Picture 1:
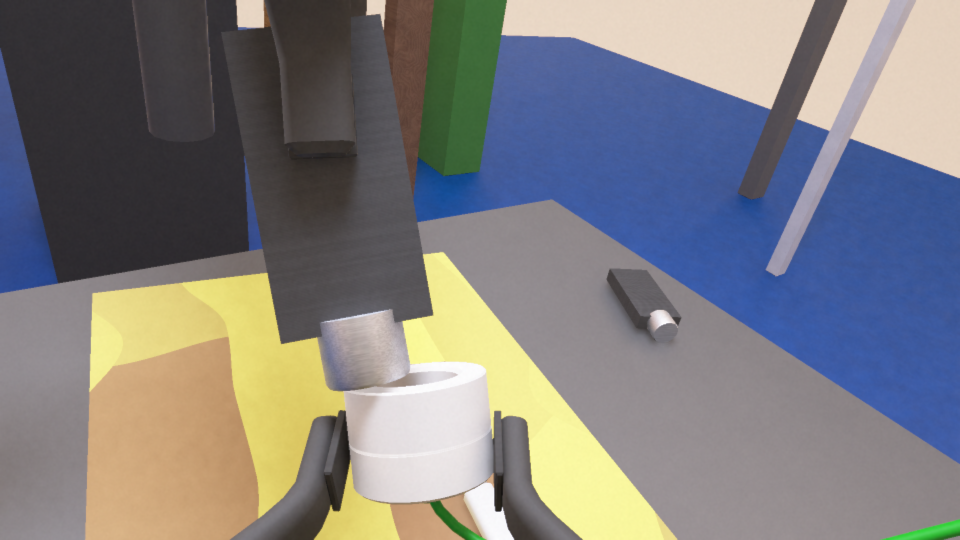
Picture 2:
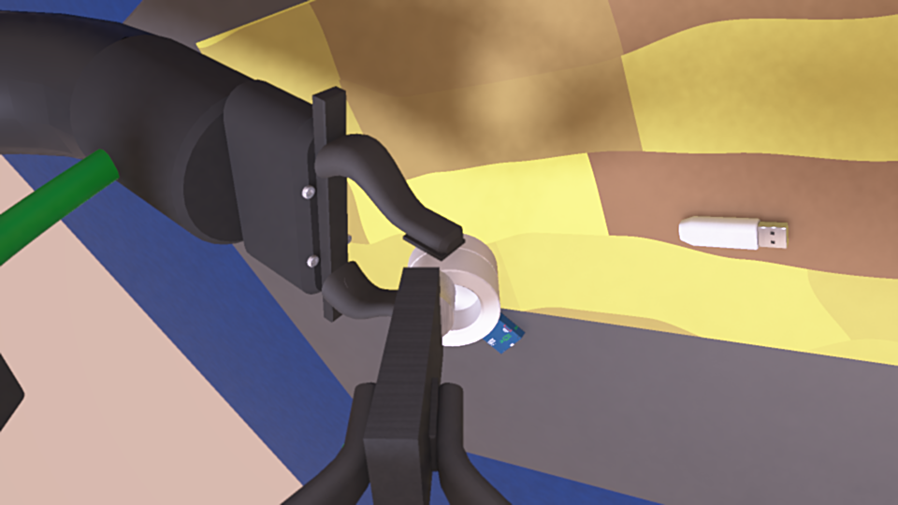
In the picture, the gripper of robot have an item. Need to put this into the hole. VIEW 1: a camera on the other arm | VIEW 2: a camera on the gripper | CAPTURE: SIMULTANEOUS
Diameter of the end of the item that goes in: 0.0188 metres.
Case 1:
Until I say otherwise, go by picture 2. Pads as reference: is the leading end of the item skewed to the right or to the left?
Right
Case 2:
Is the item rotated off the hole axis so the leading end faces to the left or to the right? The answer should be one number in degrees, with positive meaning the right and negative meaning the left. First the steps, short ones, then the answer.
Leading end at [427, 290]
50 mm back along its center line: [410, 401]
If it were straight, that would be at [415, 411]
The difference has a component of 5.2 px to the left
At about 3.96 px/mm, that's 5.2 / 3.96 = 1.3 mm
Its tail end leans asin(1.3 / 50) = 1° that way, so its leading end points to the right
So: 1
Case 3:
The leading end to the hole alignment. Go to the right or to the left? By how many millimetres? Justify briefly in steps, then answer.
Leading end at [427, 290], hole at [451, 310]
Gap along the axis ≈ 2.0 mm
Pushed straight in, it lands at [427, 286]
Its miss has a component of 24.8 px to the left
Scale that way ≈ 2.99 px/mm
Offset = 24.8 / 2.99 = 8.3 mm
So: Right, 8.3 mm
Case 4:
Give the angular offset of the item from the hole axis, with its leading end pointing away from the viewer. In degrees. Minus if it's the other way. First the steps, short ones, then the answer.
If it were straight, the item would be seen about 38° from end-on
It's seen about 34° from end-on
Its tail end leans 38 - 34 = 4° toward the viewer, so its leading end points away from the viewer
So: 4
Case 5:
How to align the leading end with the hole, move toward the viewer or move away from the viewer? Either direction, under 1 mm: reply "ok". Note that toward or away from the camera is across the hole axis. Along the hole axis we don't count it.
Away
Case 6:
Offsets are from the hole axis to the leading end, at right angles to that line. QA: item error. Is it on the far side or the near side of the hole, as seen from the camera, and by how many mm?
Near side, 9.5 mm
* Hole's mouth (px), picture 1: [415, 376]
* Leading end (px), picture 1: [369, 379]
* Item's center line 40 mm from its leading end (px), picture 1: [336, 200]
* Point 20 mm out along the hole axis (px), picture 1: [406, 292]
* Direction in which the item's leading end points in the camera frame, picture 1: [0.17, 0.98, 0.06]
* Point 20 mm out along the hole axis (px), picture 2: [449, 351]
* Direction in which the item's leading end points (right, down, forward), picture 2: [0.05, -0.50, 0.87]
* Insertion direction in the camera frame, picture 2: [0.03, -0.56, 0.83]
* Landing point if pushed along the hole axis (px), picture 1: [370, 387]
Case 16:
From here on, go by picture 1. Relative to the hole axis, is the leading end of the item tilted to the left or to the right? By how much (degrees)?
Right, 4 degrees
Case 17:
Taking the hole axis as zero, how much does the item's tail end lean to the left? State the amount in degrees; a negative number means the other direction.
4
